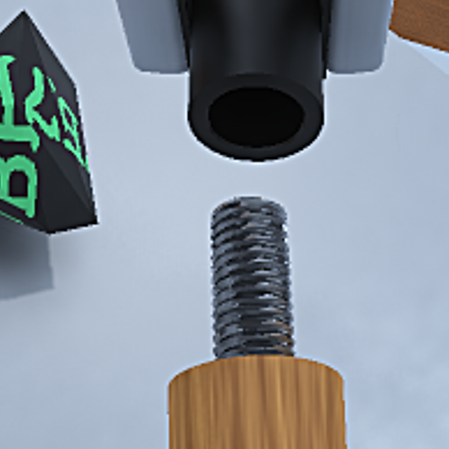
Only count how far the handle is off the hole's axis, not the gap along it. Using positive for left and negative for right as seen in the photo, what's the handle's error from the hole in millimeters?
+0.8 mm

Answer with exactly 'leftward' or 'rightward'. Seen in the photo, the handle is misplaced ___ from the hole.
leftward

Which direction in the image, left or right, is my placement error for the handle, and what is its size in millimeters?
Left, 0.8 mm

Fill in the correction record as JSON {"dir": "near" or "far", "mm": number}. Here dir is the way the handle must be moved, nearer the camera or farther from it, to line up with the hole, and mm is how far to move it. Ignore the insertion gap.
{"dir": "near", "mm": 9.4}

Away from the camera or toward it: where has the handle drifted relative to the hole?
Away from it

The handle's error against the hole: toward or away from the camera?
Away

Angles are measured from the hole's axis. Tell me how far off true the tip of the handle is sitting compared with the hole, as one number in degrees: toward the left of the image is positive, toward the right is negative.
2°

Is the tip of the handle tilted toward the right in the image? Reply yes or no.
no

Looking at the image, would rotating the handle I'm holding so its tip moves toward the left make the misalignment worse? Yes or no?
Yes
